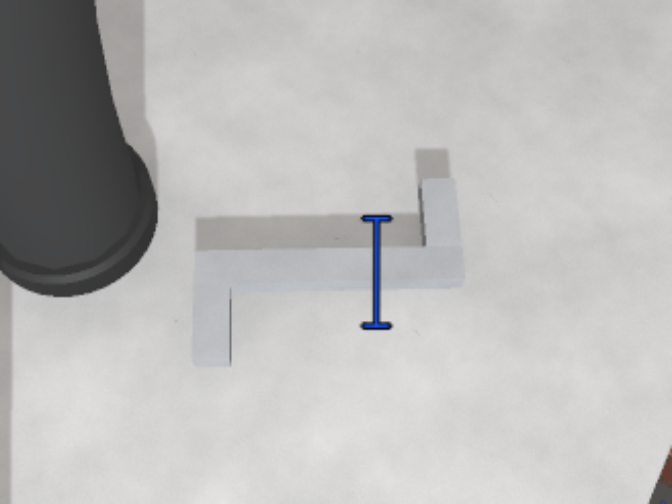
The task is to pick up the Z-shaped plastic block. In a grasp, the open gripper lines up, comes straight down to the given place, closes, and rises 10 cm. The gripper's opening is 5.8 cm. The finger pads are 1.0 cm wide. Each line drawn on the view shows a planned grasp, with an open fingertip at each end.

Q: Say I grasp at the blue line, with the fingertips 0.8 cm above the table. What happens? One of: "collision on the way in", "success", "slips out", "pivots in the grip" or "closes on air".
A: success
